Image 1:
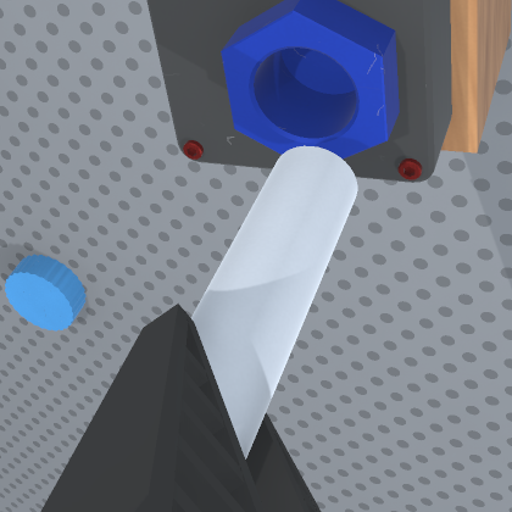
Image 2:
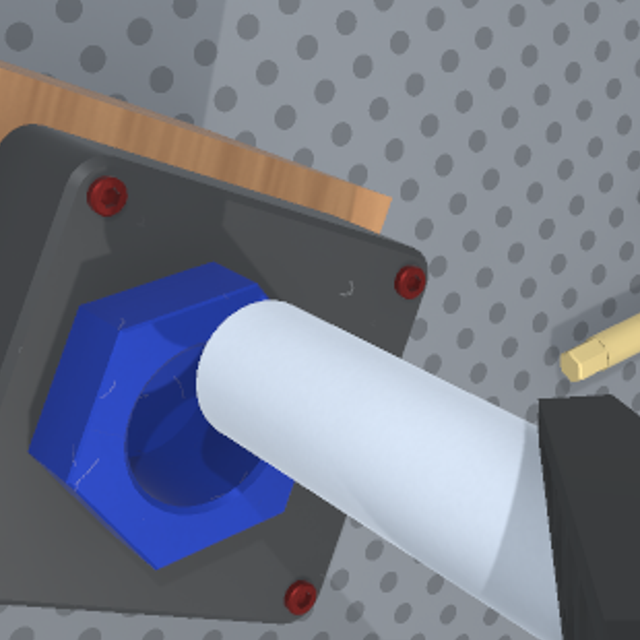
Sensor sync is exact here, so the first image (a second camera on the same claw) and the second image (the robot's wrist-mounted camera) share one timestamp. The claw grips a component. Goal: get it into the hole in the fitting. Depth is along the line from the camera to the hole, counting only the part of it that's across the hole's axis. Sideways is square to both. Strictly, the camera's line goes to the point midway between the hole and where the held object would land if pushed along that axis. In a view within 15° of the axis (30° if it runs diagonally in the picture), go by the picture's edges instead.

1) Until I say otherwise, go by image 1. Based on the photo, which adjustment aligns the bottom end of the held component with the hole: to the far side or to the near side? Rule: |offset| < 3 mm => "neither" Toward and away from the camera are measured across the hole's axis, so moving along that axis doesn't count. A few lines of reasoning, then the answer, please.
Image 1: tip at (315, 181), hole at (302, 96)
Image 2: tip at (259, 369), hole at (207, 427)
Let g be the gap along the axis, d the offset away from image 1's camera, and s the offset to the right in image 1
s ≈ 11.2 mm
In image 1 it looks 15.1 mm out along the axis: 0.59 g + 0.81 d - 0.04 s = 15.1
In image 2 it looks -9.9 mm across the axis (down is positive): -0.99 d - 0.16 s = -9.9
Solving: g = 15.1 mm, d = 8.2 mm
So: Near side
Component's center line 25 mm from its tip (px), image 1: (280, 254)
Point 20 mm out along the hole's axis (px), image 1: (275, 145)
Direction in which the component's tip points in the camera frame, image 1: [0.41, -0.57, 0.71]
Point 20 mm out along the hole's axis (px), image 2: (284, 477)
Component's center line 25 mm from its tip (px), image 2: (370, 432)
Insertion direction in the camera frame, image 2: [-0.64, -0.20, 0.74]
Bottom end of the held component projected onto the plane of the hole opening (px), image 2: (201, 336)
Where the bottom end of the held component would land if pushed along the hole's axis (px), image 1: (333, 143)
